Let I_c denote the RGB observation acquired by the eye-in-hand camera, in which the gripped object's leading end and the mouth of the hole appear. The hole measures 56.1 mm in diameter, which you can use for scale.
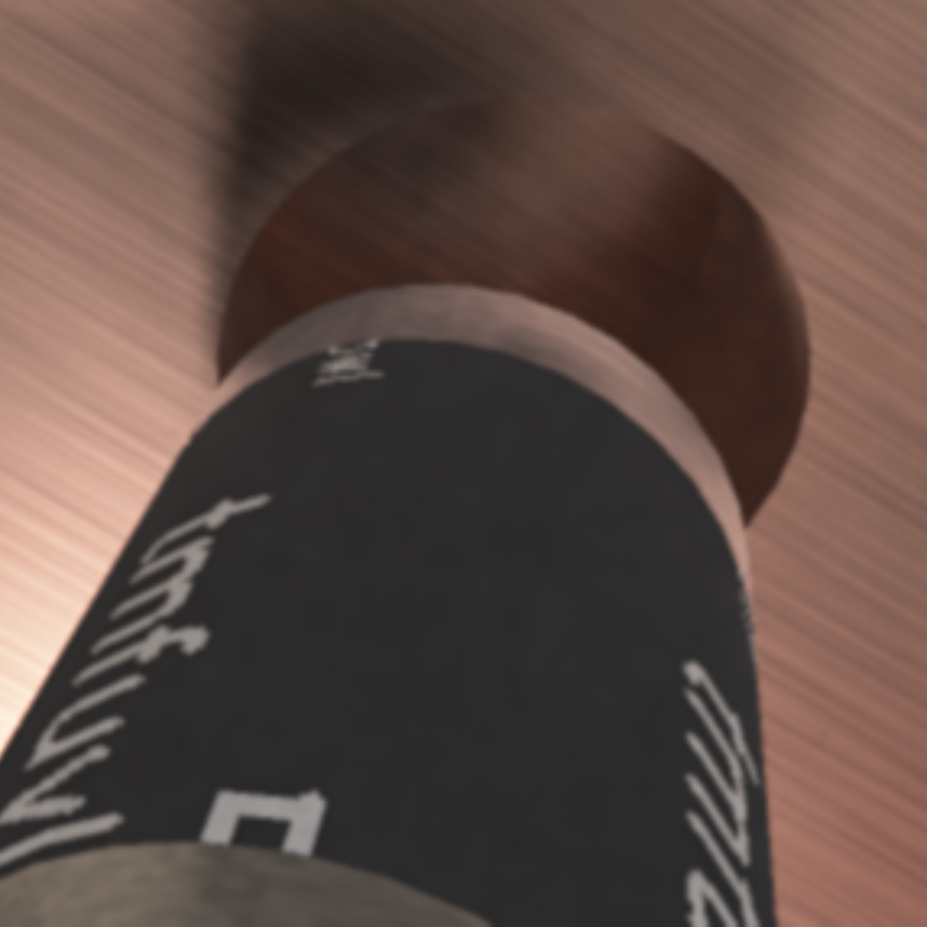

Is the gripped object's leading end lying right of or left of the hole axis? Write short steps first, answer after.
Leading end at [454, 544], hole at [510, 377]
Gap along the axis ≈ 11.2 mm
Pushed straight in, it lands at [447, 475]
Its miss has a component of 75.5 px left
Scale that way ≈ 10.48 px/mm
Offset = 75.5 / 10.48 = 7.2 mm
Final answer: Left

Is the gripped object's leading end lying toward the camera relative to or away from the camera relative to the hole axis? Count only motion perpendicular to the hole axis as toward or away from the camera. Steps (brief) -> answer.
Leading end at [454, 544], hole at [510, 377]
Gap along the axis ≈ 11.2 mm
Pushed straight in, it lands at [447, 475]
Its miss has a component of 90.5 px away from the camera
Scale that way ≈ 9.28 px/mm
Offset = 90.5 / 9.28 = 9.8 mm
Final answer: Away

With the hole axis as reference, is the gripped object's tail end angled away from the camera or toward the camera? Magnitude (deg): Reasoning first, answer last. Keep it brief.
Leading end at [454, 544]
30 mm back along its center line: [405, 750]
If it were straight, that would be at [478, 787]
The difference has a component of 37.9 px toward the camera
At about 11.33 px/mm, that's 37.9 / 11.33 = 3.3 mm
Its tail end leans asin(3.3 / 30) = 6° that way, so its leading end points away from the camera
Final answer: Toward, 6°

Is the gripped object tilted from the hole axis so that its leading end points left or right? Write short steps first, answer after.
Leading end at [454, 544]
30 mm back along its center line: [405, 750]
If it were straight, that would be at [478, 787]
The difference has a component of 67.1 px left
At about 13.52 px/mm, that's 67.1 / 13.52 = 5.0 mm
Its tail end leans asin(5.0 / 30) = 10° that way, so its leading end points right
Final answer: Right

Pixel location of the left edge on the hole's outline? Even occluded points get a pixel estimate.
[220, 410]

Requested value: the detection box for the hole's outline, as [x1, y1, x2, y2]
[217, 100, 810, 629]

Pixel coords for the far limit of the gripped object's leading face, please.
[483, 779]

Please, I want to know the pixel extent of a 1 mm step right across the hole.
10.6

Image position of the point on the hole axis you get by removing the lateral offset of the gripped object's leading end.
[522, 441]
